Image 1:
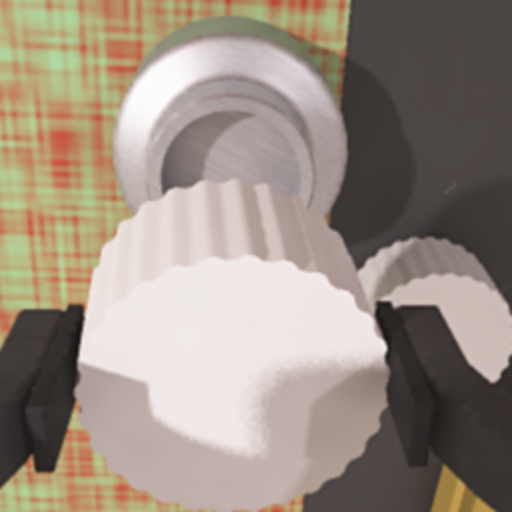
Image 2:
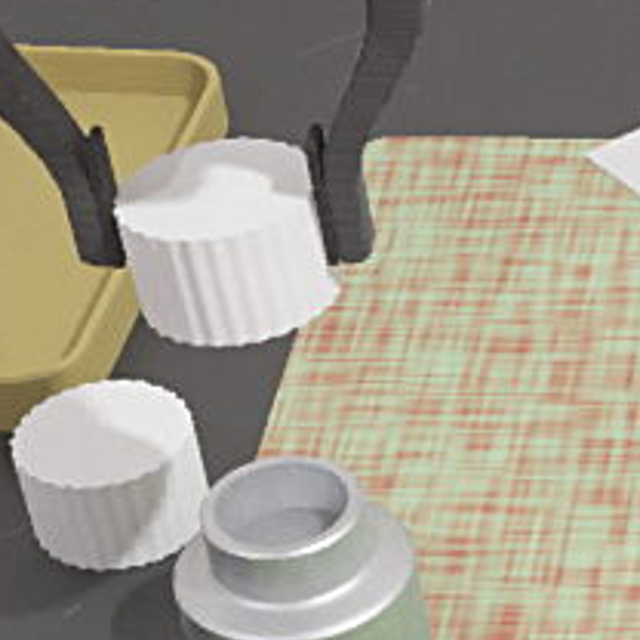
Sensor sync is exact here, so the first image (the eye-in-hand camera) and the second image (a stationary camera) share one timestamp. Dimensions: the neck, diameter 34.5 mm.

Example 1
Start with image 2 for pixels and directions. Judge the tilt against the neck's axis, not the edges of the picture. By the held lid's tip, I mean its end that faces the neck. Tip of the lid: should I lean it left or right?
Left.
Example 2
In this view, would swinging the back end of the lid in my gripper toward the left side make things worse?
Yes
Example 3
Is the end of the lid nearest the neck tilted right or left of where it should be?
right
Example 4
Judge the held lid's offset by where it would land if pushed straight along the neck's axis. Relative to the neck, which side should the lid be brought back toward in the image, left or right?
Left
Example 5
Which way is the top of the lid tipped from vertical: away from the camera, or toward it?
away
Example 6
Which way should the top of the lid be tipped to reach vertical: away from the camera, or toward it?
toward
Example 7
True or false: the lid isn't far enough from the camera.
False
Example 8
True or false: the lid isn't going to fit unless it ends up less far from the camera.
True
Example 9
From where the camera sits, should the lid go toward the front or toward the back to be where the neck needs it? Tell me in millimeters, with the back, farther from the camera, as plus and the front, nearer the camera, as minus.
-2 mm
